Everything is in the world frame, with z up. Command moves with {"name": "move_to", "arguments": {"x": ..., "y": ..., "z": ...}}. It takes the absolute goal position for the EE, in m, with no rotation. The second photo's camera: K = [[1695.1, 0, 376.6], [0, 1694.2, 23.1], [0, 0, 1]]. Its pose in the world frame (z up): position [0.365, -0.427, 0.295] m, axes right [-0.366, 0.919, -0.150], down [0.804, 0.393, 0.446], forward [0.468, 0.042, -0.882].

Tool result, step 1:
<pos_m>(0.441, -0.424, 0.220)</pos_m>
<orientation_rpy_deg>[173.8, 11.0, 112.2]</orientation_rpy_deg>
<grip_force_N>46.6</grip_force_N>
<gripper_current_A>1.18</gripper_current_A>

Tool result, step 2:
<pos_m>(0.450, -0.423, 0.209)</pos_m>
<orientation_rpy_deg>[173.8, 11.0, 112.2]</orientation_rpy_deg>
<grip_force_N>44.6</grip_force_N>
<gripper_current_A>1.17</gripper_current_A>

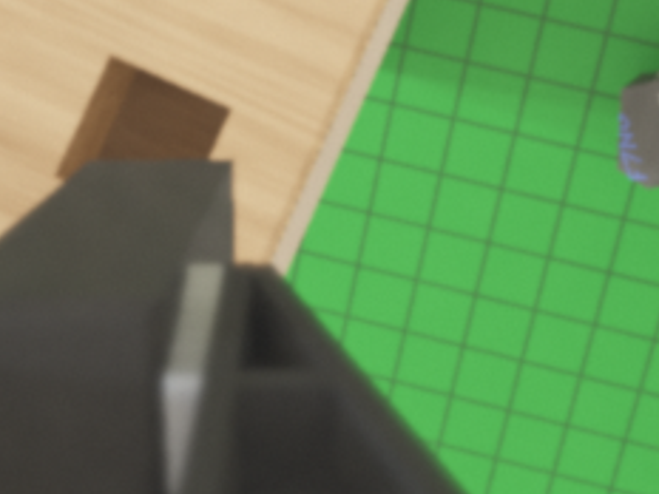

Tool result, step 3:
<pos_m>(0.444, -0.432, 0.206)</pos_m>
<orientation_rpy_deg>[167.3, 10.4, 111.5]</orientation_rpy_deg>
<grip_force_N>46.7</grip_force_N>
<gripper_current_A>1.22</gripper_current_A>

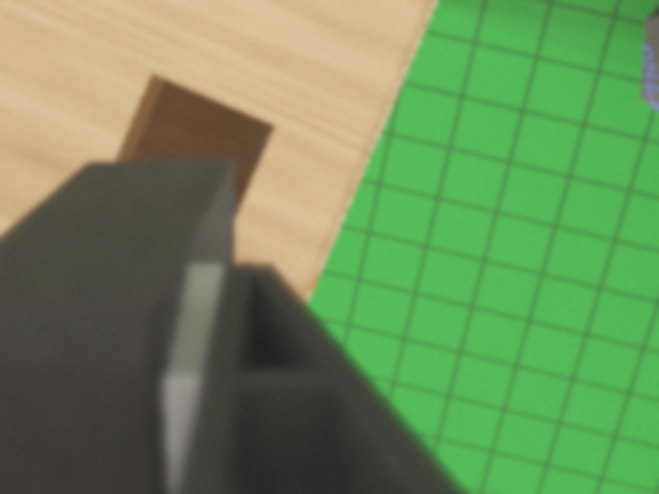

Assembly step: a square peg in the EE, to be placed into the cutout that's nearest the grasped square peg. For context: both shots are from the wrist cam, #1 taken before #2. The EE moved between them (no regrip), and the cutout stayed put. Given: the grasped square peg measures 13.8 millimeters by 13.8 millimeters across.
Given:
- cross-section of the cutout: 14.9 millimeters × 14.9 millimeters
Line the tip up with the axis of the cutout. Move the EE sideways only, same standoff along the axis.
{"name": "move_to", "arguments": {"x": 0.441, "y": -0.433, "z": 0.204}}
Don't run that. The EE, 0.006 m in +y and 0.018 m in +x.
{"name": "move_to", "arguments": {"x": 0.462, "y": -0.426, "z": 0.206}}
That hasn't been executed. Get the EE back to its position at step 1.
{"name": "move_to", "arguments": {"x": 0.441, "y": -0.424, "z": 0.220}}
